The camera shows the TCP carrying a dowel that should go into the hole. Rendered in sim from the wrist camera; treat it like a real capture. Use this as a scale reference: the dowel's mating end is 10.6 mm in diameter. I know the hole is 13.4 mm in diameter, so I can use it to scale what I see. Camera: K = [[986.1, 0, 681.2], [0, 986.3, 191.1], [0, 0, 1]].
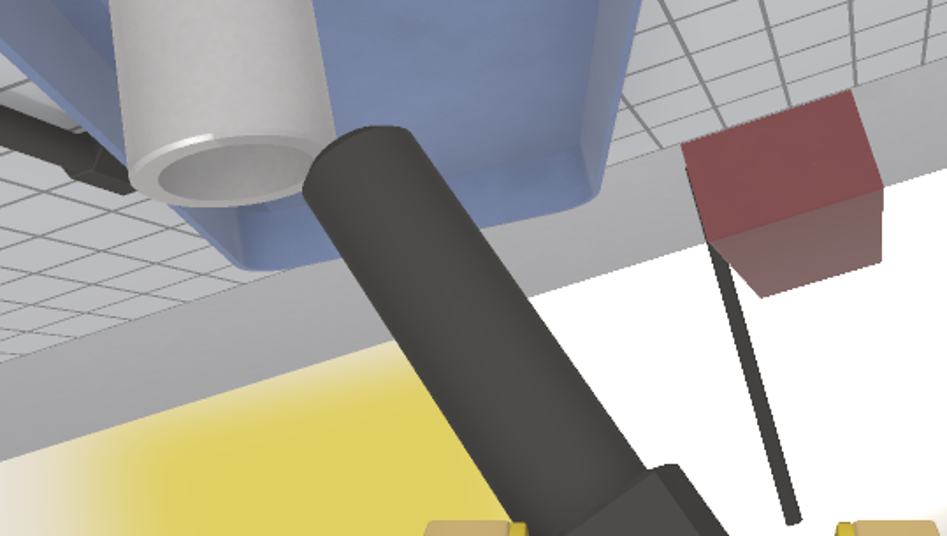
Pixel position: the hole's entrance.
[239, 173]

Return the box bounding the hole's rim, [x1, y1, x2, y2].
[158, 143, 315, 200]

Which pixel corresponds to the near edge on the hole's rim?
[230, 145]

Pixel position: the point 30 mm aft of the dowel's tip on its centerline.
[542, 438]

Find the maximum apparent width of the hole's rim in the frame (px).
158 px

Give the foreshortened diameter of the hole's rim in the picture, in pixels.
54 px

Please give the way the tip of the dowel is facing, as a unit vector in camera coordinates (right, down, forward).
[-0.59, -0.75, 0.29]

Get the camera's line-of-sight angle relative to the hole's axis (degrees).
68.0°

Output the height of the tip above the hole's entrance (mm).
3 mm

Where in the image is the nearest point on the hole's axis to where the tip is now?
[244, 205]

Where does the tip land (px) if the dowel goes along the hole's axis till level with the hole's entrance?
[346, 124]

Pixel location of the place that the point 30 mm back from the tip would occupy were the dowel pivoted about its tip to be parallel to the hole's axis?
[415, 503]

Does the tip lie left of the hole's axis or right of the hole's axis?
Right

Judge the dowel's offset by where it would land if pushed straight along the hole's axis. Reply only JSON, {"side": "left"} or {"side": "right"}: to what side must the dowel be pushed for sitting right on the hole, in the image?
{"side": "left"}

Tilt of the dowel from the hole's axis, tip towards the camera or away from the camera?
Away

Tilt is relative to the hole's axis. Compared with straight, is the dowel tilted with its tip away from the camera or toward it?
It's tilted with its tip away from the camera.

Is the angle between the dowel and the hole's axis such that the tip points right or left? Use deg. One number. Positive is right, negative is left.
-19.4

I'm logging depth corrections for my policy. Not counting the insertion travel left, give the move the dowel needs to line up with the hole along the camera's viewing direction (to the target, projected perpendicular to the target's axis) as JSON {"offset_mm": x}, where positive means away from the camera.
{"offset_mm": 8}

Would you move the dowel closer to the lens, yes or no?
No
